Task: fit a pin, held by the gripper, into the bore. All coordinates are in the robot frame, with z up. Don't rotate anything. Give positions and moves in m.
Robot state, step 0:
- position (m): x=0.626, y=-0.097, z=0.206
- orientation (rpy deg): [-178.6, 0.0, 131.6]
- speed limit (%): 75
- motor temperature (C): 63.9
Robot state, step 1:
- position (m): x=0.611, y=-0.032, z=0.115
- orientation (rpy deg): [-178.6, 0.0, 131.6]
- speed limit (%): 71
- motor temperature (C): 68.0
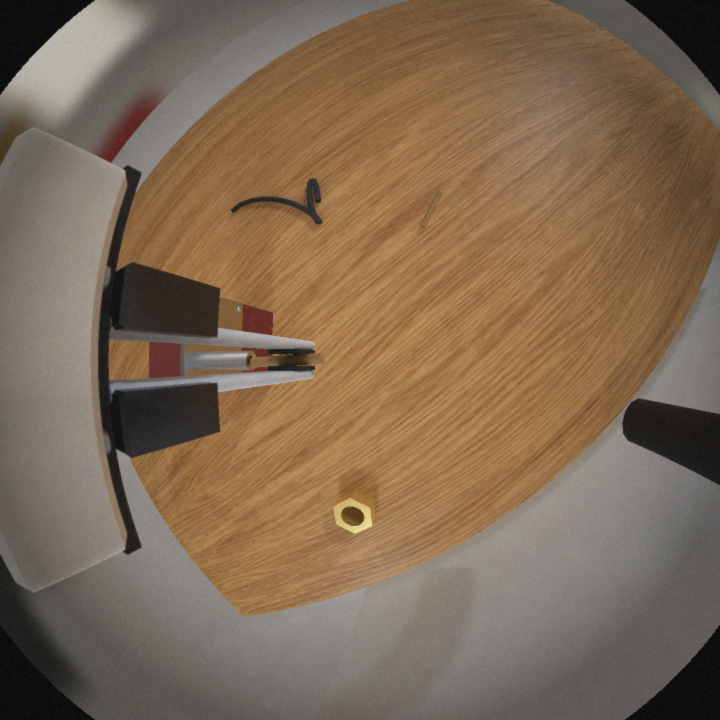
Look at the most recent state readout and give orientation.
[-178.6, 0.0, 131.6]
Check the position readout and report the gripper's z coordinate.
0.115
